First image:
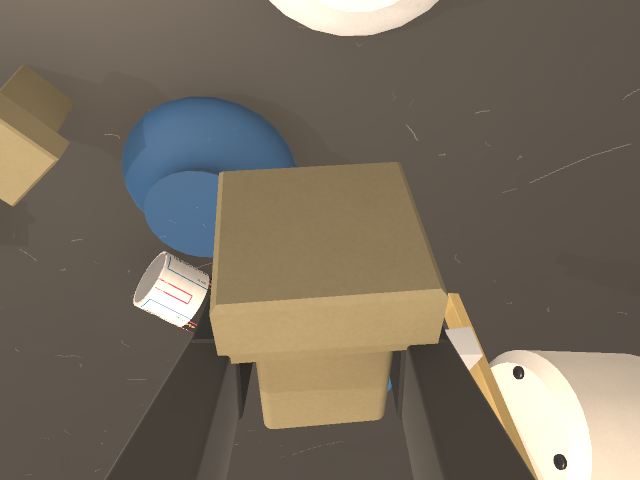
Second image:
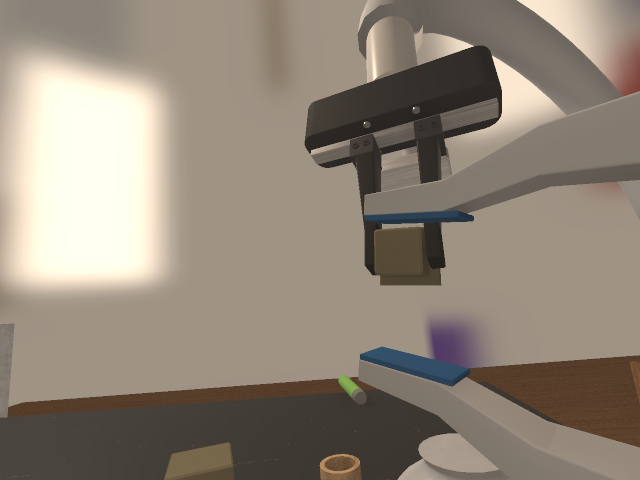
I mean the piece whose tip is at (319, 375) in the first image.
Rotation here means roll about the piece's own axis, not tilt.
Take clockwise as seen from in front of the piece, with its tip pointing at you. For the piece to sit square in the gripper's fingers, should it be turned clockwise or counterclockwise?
counterclockwise
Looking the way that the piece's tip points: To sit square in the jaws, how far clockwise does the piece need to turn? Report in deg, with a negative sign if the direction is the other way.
5
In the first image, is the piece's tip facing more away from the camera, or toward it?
away
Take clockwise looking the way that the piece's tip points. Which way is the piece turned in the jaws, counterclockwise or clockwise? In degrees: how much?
5° counterclockwise
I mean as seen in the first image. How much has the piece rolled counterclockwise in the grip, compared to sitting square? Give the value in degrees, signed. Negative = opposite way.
5
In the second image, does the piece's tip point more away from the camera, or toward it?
toward
